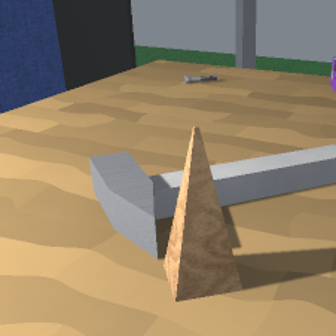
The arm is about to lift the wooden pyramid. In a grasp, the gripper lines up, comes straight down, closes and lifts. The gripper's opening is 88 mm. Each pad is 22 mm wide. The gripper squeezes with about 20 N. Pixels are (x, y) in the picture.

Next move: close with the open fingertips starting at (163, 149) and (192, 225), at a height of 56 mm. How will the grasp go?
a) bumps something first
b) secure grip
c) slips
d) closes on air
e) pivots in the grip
b
